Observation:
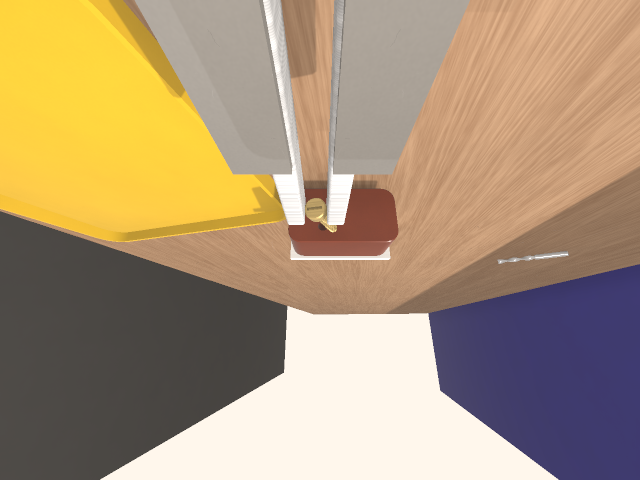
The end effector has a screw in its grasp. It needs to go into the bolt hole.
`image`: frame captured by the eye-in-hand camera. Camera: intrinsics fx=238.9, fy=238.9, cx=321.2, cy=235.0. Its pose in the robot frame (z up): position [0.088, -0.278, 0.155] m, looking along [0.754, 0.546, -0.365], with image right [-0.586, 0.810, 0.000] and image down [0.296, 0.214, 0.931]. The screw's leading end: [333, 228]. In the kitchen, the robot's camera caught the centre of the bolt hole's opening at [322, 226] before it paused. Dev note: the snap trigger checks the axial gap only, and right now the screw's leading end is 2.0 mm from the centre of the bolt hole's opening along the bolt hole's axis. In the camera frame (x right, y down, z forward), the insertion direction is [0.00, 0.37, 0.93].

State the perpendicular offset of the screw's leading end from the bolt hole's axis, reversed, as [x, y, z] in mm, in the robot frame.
[3.9, -5.4, -2.4]
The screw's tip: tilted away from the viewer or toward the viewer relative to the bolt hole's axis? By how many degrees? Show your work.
Tip at [333, 228]
30 mm back along its center line: [320, 214]
If it were straight, that would be at [335, 206]
The difference has a component of 8.0 px toward the viewer
At about 1.65 px/mm, that's 8.0 / 1.65 = 4.8 mm
Its rear end leans asin(4.8 / 30) = 9° that way, so its tip points away from the viewer
Answer: 9 degrees away
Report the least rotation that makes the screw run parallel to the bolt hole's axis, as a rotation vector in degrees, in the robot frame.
[5, -7, -16]
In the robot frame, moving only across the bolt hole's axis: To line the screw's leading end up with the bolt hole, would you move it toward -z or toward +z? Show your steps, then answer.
Move to the right ≈ -6.8 mm, along [-0.59, 0.81, 0.07]
Move away from the viewer ≈ 1.9 mm, along [-0.04, 0.05, -1.00]
z: -6.8 × 0.07 + 1.9 × -1.0 = -2.4 mm
Answer: -z
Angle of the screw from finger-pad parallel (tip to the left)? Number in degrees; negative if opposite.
-16
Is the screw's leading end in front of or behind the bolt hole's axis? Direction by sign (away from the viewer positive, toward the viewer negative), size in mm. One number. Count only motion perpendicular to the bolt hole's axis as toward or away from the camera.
-1.9
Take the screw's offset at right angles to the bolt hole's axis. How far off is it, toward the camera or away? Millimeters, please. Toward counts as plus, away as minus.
+1.9 mm
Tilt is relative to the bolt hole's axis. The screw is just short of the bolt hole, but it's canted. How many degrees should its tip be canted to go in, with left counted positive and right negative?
+15°
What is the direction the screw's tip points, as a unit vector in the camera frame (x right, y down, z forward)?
[0.27, 0.21, 0.94]
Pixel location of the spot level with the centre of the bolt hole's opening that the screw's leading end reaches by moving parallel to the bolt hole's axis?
[332, 229]
